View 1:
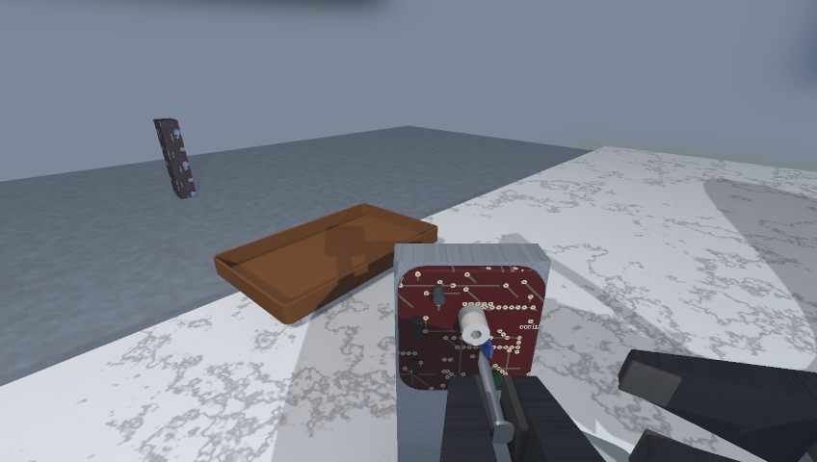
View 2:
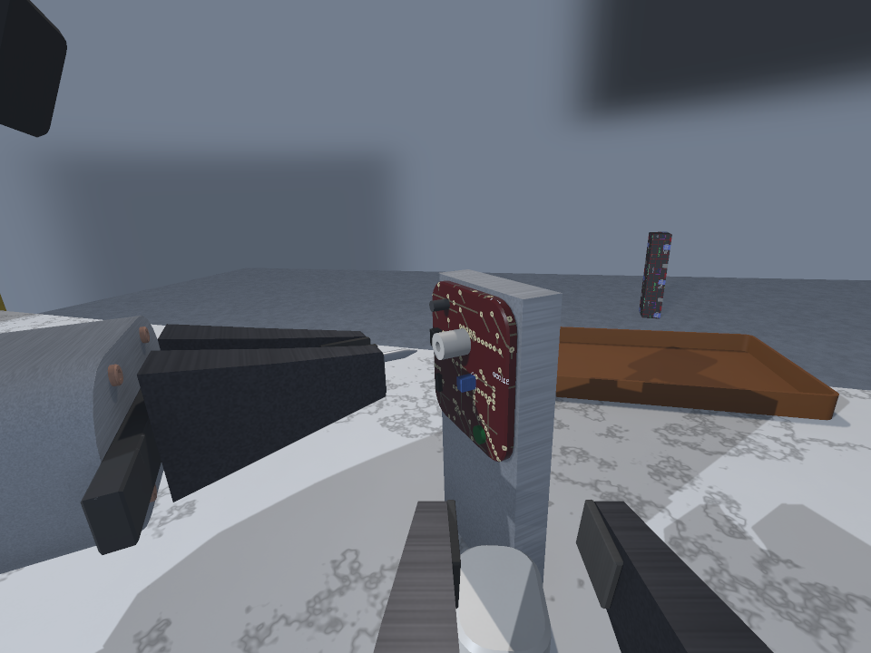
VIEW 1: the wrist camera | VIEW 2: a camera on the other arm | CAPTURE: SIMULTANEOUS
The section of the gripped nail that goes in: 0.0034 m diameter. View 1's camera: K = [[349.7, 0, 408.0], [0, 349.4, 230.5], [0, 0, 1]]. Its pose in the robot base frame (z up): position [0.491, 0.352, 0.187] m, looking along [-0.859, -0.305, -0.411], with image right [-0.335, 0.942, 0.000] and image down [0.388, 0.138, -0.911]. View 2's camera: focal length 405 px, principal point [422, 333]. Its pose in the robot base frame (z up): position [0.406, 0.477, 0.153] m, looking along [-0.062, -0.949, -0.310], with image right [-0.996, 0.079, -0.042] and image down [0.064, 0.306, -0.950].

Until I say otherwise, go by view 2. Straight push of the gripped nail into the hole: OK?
Yes. It's lined up and straight, so guide it straight in.
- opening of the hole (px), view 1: [476, 334]
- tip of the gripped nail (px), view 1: [480, 351]
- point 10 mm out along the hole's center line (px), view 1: [481, 355]
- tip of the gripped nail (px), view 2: [417, 350]
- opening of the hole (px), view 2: [437, 346]
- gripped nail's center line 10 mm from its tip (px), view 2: [390, 356]
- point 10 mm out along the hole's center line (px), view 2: [412, 351]
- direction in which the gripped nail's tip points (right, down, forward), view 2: [0.91, -0.16, 0.37]
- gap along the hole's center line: 8.1 mm
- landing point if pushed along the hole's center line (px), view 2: [437, 346]
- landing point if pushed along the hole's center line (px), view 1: [476, 334]
